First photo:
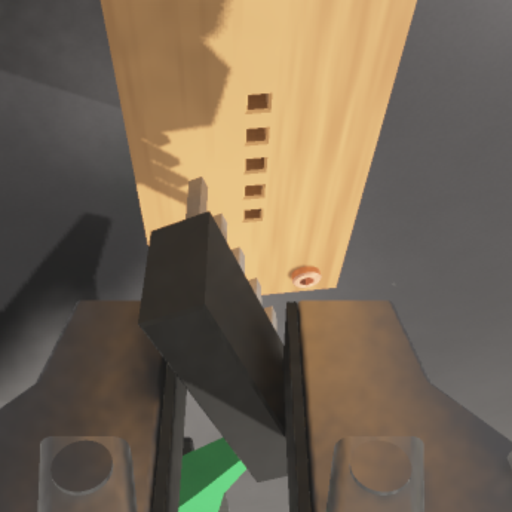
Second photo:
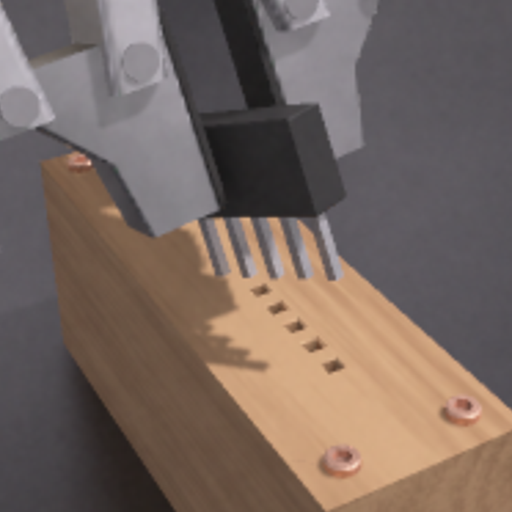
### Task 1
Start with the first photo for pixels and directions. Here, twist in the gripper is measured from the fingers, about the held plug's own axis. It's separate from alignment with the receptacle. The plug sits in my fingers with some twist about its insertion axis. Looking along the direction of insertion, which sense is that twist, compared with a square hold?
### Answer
Counterclockwise
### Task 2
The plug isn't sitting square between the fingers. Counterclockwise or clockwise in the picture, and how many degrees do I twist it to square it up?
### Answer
Clockwise, 23°
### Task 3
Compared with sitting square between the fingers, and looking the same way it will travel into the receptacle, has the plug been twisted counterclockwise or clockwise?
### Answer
counterclockwise
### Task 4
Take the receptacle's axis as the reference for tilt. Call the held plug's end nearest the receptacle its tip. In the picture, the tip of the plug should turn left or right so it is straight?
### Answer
left
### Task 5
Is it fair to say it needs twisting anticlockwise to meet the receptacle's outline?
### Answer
No
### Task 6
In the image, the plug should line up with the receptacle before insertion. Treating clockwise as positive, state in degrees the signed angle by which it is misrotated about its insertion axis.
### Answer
-23°
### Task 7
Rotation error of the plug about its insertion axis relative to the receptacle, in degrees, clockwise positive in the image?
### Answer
-23
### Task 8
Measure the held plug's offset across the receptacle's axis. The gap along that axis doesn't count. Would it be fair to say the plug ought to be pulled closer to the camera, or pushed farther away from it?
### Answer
pulled
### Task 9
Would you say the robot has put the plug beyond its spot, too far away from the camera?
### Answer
Yes
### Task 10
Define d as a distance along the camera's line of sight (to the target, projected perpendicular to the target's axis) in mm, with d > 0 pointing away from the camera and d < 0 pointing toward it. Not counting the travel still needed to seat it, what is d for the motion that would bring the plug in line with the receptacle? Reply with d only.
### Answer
-1.7
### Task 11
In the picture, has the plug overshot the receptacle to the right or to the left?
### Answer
It has overshot to the left.
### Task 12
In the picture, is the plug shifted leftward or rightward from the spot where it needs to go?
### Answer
It's shifted leftward.
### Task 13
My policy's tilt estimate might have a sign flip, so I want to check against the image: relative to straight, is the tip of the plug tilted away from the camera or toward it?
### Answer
The tip is tilted away from the camera.
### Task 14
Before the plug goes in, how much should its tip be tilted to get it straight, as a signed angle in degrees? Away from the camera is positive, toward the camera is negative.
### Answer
-19°
